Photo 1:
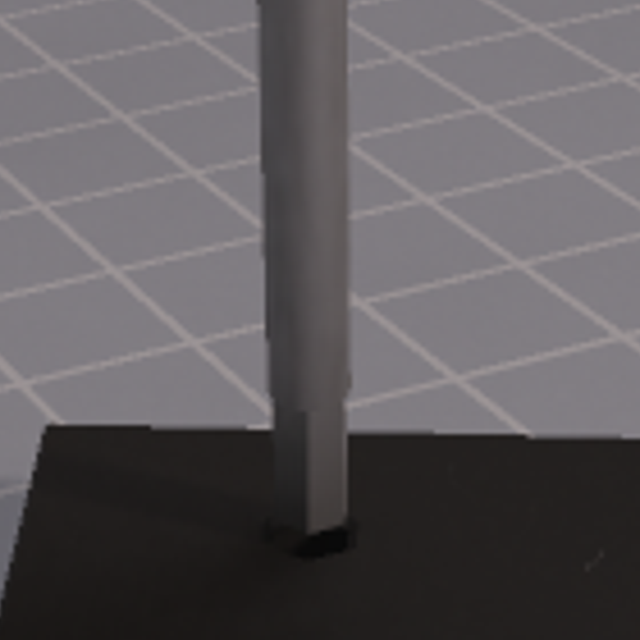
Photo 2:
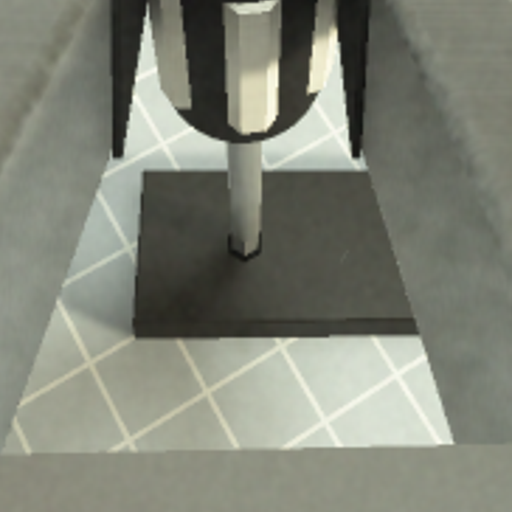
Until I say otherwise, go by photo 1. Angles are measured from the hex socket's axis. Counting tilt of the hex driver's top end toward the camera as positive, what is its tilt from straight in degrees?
6°
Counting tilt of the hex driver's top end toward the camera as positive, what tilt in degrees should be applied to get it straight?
-6°
